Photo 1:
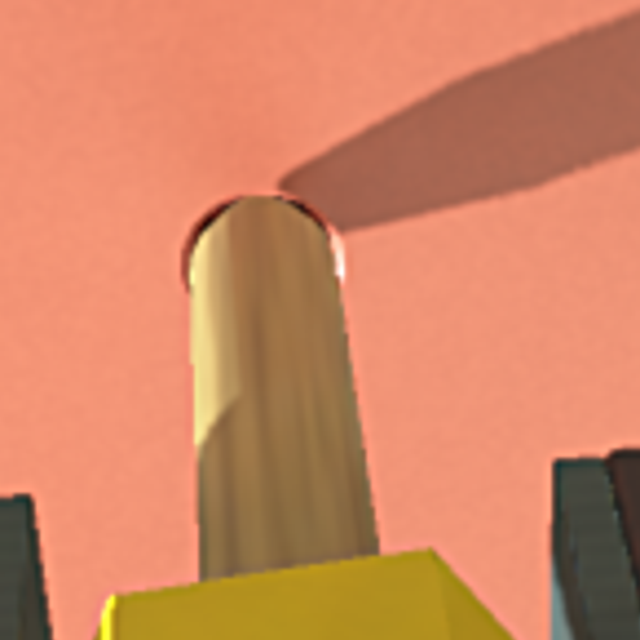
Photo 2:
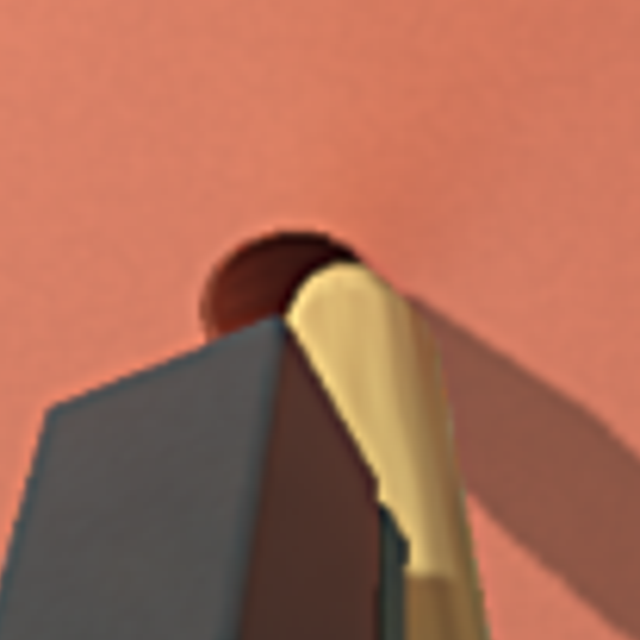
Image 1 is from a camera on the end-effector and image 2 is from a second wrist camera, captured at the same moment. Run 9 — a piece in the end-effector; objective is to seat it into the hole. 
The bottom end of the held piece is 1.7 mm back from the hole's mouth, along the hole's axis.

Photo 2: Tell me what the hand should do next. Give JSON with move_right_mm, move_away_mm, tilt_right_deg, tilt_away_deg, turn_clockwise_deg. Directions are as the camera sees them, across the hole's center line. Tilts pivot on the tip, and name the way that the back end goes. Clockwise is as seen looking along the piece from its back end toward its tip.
{"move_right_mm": -2.4, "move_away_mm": 1.2, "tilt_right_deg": -5, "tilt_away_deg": 2, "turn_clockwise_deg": 0}
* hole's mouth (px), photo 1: (262, 263)
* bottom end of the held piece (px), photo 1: (260, 236)
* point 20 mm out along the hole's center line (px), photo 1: (274, 470)
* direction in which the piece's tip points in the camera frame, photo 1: [-0.04, -0.49, 0.87]
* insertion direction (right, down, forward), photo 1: [-0.03, -0.57, 0.82]
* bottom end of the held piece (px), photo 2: (347, 311)
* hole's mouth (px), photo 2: (296, 311)
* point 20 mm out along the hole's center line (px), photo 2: (281, 576)
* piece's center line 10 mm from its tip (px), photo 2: (364, 431)
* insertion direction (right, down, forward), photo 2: [0.00, -0.43, 0.90]
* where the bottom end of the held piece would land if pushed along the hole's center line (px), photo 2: (347, 291)
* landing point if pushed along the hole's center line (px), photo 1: (259, 221)
